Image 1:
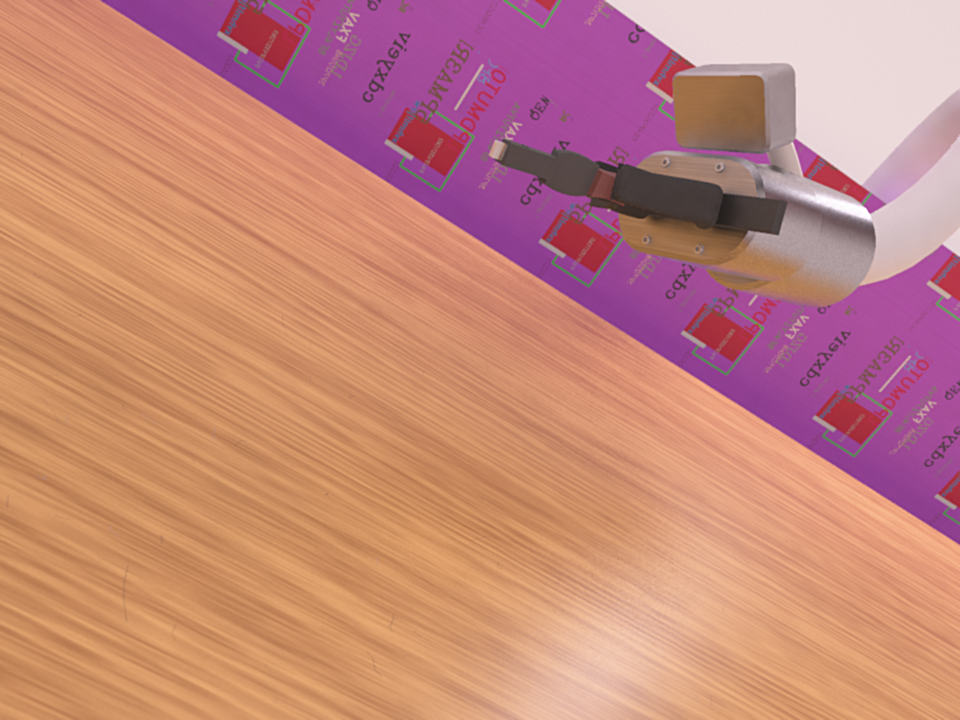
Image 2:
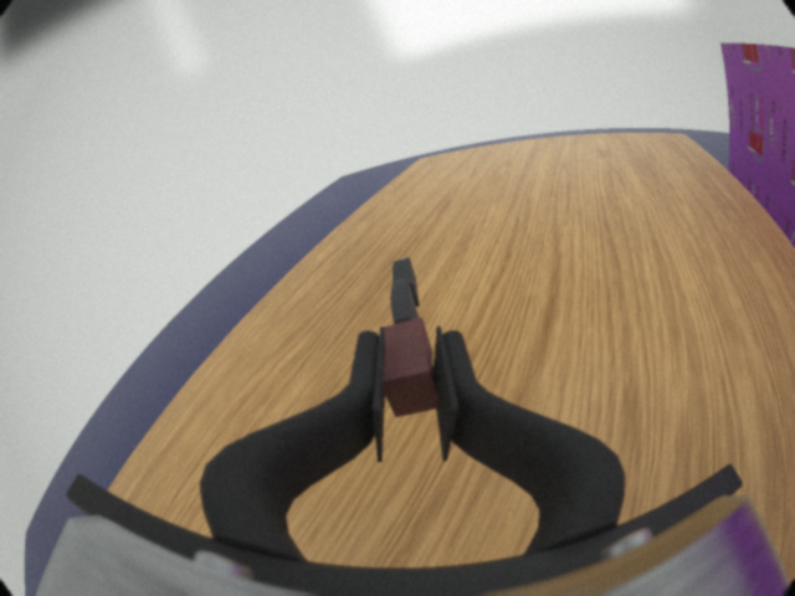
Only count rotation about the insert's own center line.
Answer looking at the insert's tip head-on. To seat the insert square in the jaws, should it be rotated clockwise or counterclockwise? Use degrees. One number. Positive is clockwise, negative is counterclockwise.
-17
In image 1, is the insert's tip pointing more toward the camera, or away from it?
Toward
